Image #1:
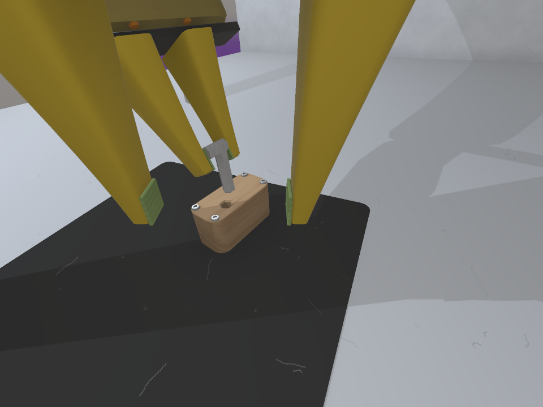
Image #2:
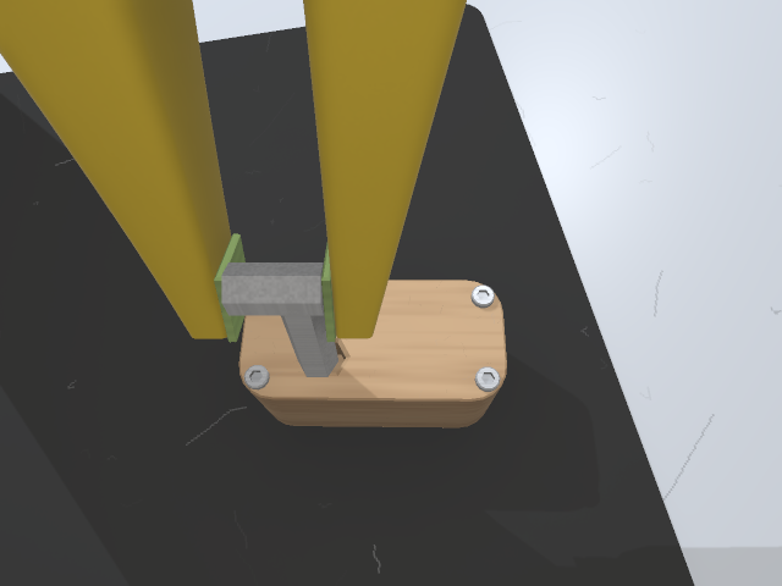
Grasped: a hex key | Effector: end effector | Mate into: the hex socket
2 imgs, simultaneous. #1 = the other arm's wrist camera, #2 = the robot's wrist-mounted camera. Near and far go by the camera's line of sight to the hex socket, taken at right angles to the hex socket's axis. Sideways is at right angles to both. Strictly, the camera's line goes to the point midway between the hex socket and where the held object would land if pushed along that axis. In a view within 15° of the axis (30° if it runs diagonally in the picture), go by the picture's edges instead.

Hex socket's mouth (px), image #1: (226, 204)
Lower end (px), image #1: (229, 190)
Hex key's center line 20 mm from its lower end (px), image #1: (223, 166)
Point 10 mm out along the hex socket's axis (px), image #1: (224, 194)
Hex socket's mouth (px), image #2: (327, 356)
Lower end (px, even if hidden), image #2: (318, 361)
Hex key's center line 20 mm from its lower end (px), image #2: (307, 324)
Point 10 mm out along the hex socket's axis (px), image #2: (322, 343)
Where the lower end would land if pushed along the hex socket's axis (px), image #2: (326, 380)
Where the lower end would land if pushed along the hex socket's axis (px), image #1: (232, 206)
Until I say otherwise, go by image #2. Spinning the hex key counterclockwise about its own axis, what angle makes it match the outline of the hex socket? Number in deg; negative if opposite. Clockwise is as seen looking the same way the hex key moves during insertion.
-1
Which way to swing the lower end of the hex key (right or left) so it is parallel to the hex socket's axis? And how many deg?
3 degrees right
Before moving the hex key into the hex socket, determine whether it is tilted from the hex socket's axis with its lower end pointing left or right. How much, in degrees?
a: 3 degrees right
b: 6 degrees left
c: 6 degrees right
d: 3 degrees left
d
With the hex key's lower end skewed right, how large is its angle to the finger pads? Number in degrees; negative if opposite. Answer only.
0
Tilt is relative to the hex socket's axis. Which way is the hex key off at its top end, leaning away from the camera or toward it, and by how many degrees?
Away from the camera, 4°
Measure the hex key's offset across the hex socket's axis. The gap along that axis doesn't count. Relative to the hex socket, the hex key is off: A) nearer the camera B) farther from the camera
A
